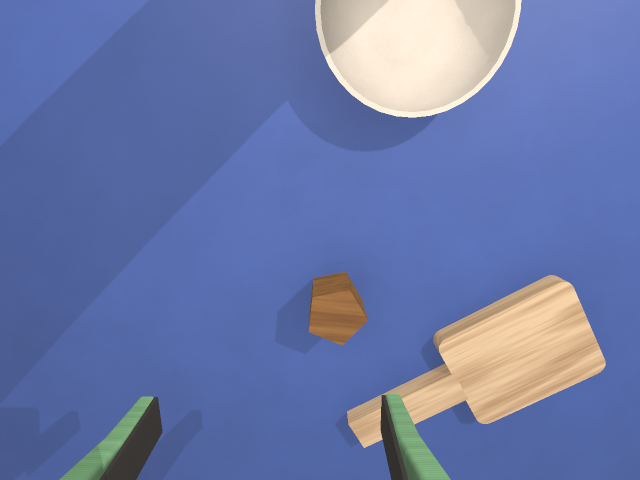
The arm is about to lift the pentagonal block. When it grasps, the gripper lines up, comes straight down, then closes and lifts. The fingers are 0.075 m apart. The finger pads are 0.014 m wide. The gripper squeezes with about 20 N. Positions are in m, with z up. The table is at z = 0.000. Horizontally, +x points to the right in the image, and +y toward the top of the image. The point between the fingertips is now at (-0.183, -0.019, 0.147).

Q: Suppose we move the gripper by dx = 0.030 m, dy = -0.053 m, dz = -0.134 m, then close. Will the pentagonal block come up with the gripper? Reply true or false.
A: false

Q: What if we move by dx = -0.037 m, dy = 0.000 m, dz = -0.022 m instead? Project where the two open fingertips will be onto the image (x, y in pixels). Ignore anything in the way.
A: (92, 375) and (280, 373)
